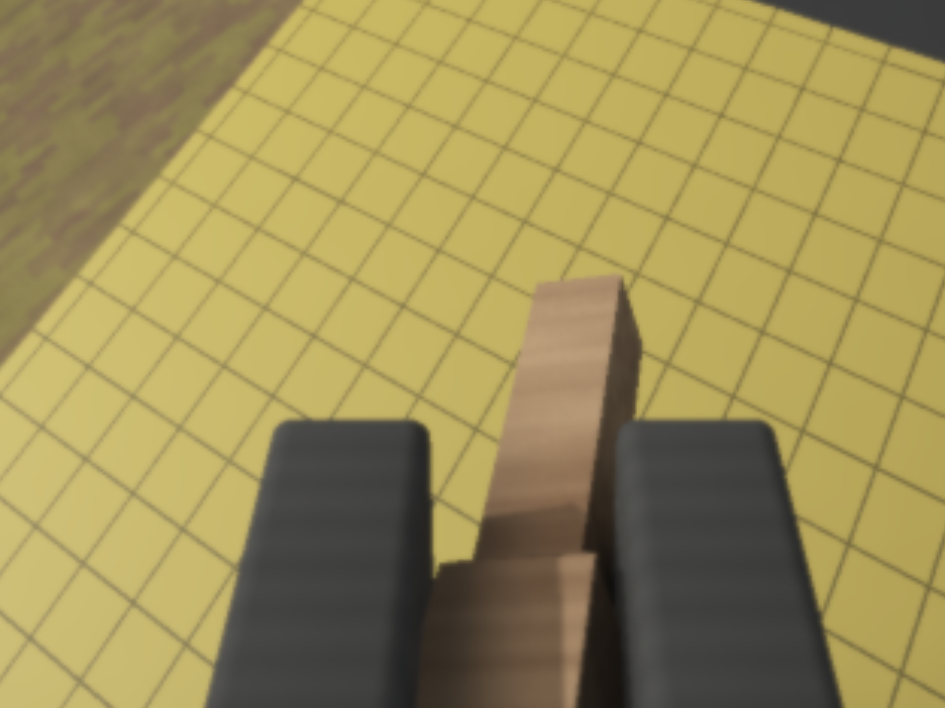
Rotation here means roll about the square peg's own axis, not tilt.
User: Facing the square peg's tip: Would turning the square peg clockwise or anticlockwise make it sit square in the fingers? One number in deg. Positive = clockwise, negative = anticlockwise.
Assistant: -16.1

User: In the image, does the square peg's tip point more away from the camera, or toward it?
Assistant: away
